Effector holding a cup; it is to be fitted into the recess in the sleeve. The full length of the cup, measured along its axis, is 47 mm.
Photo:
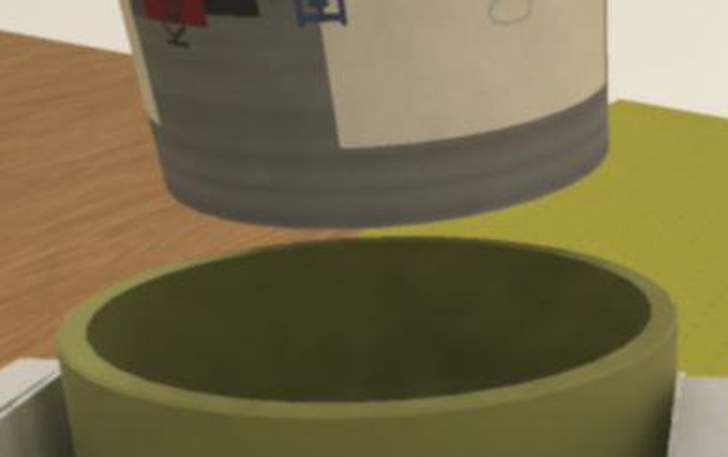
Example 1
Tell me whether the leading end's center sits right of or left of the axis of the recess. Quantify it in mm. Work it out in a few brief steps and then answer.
Leading end at (390, 155), recess at (377, 308)
Gap along the axis ≈ 13.0 mm
Pushed straight in, it lands at (398, 258)
Its miss has a component of 24.3 px right
Scale that way ≈ 8.35 px/mm
Offset = 24.3 / 8.35 = 2.9 mm
=> Right, 2.9 mm
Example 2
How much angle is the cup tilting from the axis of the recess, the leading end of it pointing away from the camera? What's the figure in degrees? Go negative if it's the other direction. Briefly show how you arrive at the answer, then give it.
Leading end at (390, 155)
10 mm back along its center line: (380, 73)
If it were straight, that would be at (385, 71)
The difference has a component of 1.1 px toward the camera
At about 1.17 px/mm, that's 1.1 / 1.17 = 0.9 mm
Its rear end leans asin(0.9 / 10) = 5° that way, so its leading end points away from the camera
=> 5
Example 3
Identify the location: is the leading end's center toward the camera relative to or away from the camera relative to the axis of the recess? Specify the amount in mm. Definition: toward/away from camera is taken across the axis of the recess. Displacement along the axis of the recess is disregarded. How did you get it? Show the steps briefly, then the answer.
Leading end at (390, 155), recess at (377, 308)
Gap along the axis ≈ 13.0 mm
Pushed straight in, it lands at (398, 258)
Its miss has a component of 48.7 px away from the camera
Scale that way ≈ 2.21 px/mm
Offset = 48.7 / 2.21 = 22.0 mm
=> Away, 22.0 mm
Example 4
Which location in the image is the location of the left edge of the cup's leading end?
(166, 174)
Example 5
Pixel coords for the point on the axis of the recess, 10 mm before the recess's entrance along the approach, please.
(370, 220)
